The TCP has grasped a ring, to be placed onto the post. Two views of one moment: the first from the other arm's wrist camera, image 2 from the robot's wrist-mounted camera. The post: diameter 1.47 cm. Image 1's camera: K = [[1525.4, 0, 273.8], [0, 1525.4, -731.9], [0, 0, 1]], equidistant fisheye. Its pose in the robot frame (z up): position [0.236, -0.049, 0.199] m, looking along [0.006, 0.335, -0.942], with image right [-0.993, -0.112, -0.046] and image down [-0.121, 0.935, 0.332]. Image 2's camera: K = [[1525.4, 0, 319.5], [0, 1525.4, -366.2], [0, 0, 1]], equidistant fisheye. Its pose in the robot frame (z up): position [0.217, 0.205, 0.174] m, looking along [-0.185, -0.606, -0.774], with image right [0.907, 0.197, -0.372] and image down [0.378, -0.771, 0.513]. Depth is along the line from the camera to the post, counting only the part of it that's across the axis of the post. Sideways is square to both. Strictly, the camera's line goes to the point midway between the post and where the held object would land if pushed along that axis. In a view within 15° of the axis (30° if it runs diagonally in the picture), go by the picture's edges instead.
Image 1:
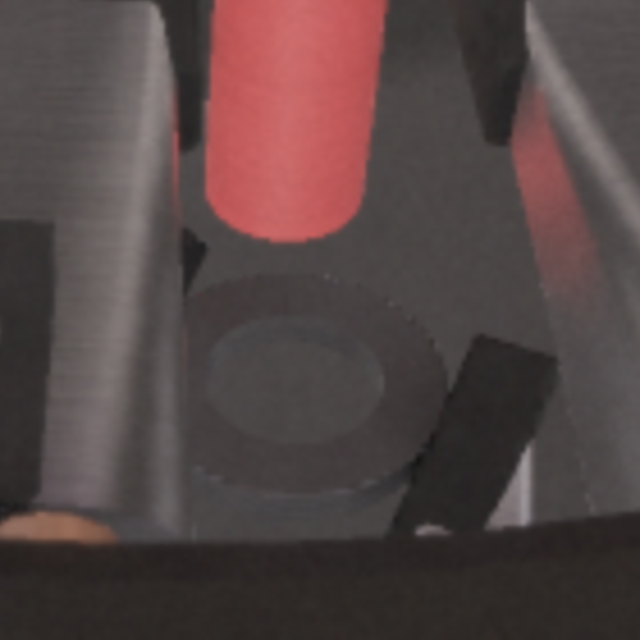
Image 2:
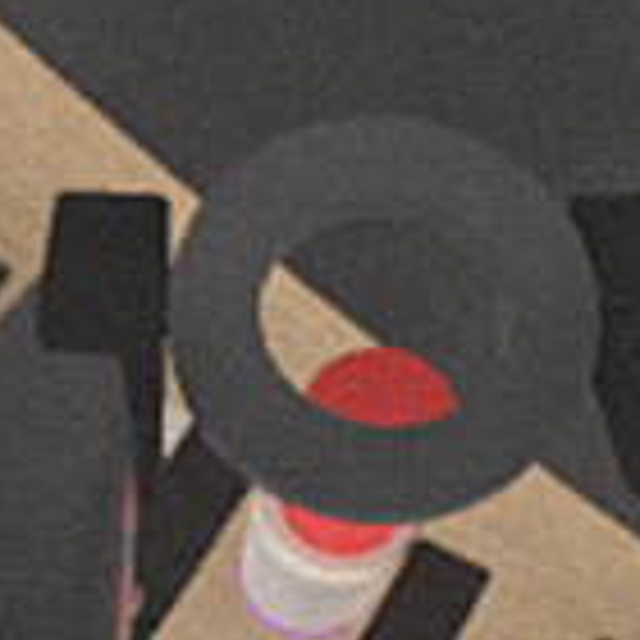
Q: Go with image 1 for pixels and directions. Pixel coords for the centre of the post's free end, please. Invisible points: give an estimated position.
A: (283, 186)
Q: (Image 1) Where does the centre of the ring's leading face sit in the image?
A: (293, 377)
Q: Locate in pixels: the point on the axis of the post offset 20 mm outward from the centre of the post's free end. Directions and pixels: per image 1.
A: (271, 317)
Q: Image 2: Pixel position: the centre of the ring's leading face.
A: (379, 326)
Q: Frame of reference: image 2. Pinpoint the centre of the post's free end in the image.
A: (378, 420)
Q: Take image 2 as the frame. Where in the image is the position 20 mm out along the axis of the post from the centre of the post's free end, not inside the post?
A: (405, 357)
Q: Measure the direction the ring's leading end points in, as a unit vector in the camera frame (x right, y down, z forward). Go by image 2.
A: [-0.08, 0.70, 0.71]
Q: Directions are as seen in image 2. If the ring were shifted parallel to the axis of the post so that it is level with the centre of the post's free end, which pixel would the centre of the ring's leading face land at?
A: (344, 420)
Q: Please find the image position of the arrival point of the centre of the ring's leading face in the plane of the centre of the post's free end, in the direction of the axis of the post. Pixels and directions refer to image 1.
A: (313, 197)
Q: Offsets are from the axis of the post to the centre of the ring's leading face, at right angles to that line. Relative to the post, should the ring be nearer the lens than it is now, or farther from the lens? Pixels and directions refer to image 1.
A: Farther
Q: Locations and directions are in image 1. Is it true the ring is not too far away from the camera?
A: Yes
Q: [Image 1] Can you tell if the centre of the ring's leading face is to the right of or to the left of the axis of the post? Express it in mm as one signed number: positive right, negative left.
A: 2.9
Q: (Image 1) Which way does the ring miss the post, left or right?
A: right
